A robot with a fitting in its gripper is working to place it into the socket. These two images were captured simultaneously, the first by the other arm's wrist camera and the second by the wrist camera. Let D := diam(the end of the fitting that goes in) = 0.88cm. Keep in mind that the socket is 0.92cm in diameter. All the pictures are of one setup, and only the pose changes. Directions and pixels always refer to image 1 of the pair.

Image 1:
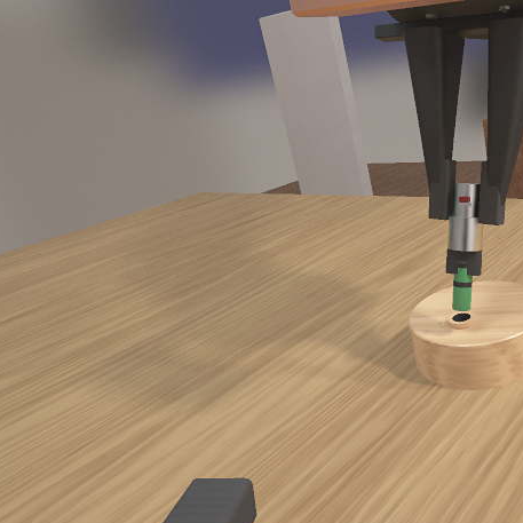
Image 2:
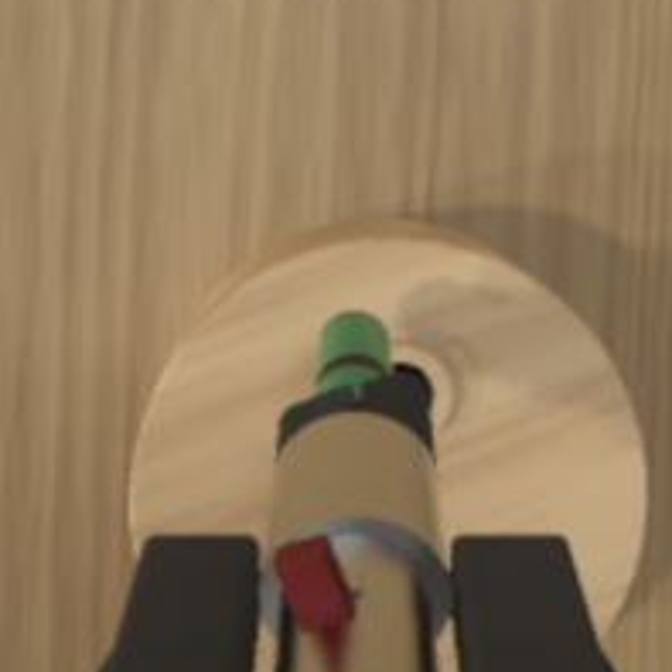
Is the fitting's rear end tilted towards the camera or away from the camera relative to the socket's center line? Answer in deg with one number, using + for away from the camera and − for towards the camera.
11

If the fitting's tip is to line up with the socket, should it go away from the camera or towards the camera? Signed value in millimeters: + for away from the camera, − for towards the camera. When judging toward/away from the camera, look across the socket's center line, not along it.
12
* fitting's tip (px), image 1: (461, 308)
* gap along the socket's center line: 11 mm

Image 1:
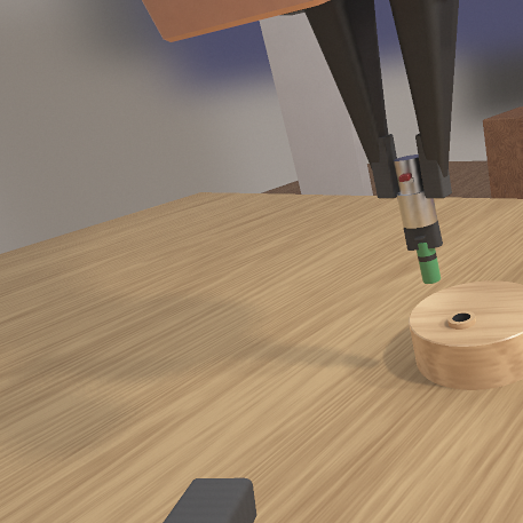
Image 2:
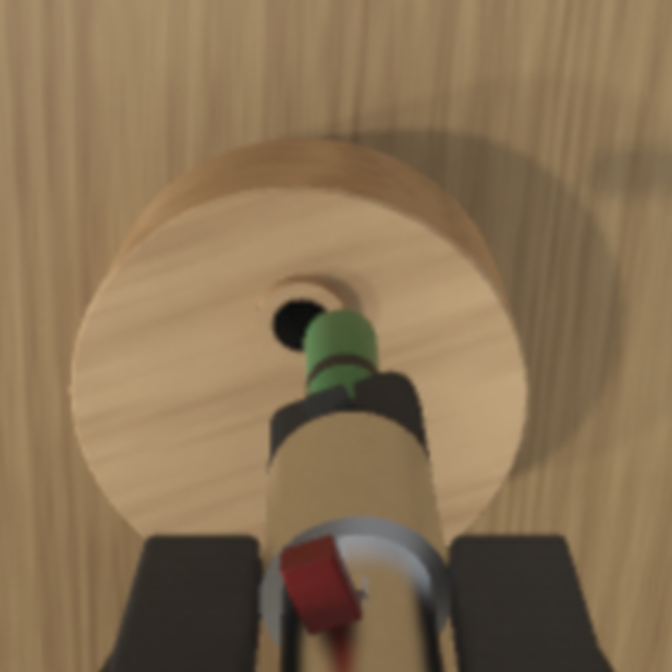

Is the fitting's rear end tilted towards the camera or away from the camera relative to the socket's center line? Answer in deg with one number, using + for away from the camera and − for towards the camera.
1

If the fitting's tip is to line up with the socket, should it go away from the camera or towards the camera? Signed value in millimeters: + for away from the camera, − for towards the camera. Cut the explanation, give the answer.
6
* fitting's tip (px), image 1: (432, 280)
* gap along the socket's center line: 25 mm
